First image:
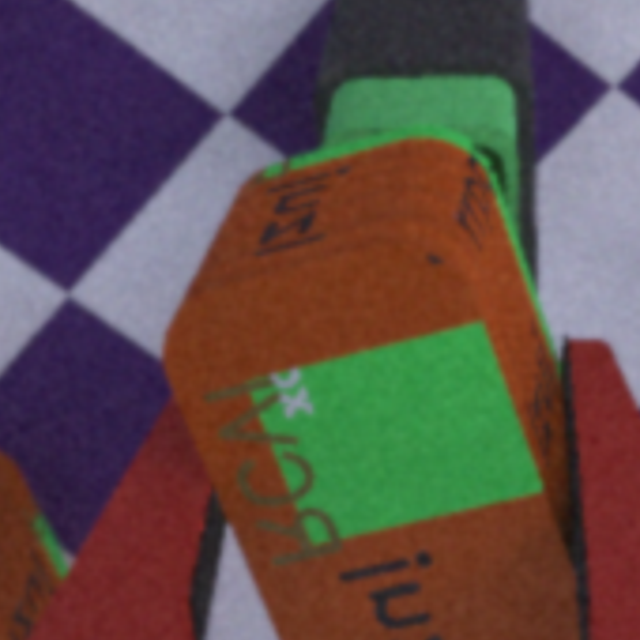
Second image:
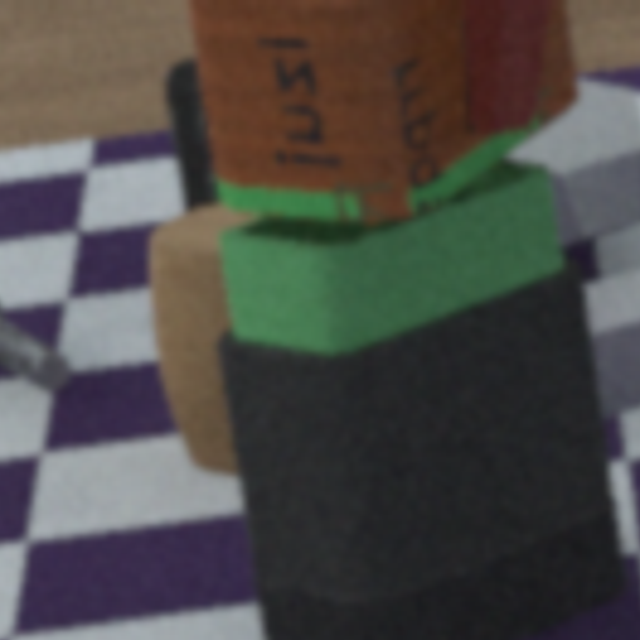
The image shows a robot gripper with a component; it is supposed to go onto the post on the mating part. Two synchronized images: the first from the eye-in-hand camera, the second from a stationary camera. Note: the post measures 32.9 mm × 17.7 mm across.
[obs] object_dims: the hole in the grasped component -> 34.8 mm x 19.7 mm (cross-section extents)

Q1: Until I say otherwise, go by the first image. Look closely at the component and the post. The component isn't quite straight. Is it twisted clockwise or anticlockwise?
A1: anticlockwise
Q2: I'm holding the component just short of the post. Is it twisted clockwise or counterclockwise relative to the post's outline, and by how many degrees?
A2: Counterclockwise, 16 degrees.
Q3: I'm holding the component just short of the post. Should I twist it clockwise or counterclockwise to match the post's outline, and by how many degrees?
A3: Clockwise, 16 degrees.
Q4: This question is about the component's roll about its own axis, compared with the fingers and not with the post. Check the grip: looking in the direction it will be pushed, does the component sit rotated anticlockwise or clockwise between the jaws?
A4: It sits rotated anticlockwise between the jaws.
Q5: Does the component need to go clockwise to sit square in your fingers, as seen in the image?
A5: Yes
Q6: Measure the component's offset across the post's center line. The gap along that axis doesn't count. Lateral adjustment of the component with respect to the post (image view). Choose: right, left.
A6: Right
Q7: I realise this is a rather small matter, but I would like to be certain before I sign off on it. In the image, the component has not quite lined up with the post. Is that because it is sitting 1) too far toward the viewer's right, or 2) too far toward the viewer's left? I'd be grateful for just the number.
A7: 2
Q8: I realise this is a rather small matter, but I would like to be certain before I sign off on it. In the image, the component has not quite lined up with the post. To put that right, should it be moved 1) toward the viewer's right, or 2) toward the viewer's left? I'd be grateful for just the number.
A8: 1
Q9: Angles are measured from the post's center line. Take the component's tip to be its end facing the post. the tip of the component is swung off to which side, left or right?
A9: right
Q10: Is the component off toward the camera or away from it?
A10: away
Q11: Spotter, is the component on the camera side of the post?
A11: No
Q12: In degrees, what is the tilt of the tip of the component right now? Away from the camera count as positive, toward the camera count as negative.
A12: +3°
